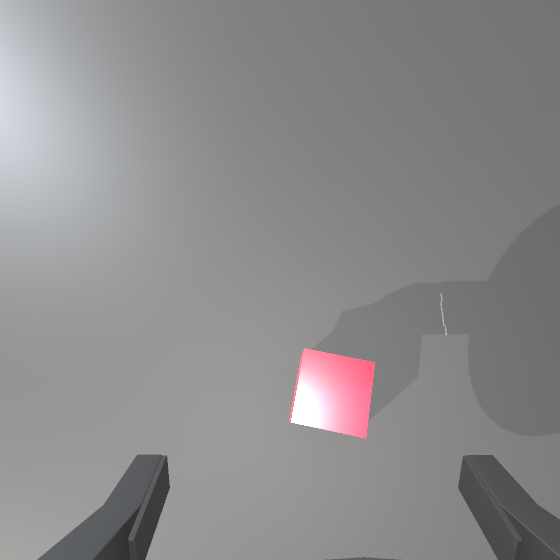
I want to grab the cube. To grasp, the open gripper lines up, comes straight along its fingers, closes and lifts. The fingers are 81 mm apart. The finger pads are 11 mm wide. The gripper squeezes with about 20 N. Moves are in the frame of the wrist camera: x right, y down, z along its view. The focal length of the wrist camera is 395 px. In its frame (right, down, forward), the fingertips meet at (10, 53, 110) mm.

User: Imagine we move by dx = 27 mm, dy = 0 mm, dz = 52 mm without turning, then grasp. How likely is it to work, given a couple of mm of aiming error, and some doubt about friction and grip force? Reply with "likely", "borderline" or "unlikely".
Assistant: likely

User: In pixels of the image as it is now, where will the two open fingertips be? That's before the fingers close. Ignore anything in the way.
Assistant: (269, 410) and (467, 410)

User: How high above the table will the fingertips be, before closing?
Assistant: 11 mm
